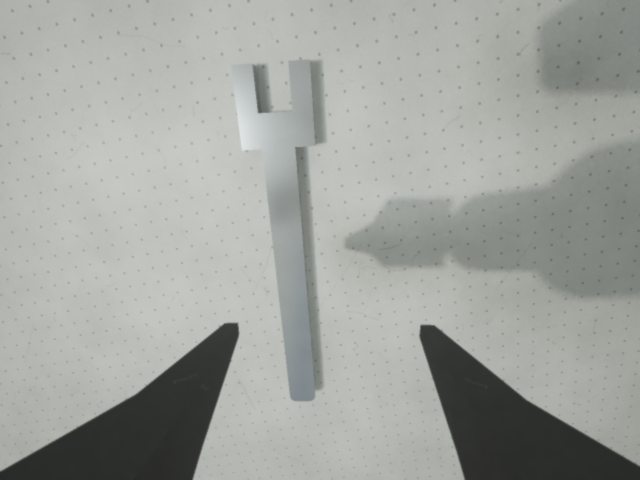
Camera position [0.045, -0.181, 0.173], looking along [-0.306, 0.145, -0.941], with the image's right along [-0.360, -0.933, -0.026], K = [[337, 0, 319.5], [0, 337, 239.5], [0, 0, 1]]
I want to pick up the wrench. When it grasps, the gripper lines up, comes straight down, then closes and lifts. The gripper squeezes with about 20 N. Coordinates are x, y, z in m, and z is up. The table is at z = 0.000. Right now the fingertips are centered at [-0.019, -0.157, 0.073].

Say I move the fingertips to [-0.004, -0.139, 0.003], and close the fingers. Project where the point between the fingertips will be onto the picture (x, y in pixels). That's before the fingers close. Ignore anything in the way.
[288, 239]

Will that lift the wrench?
Yes
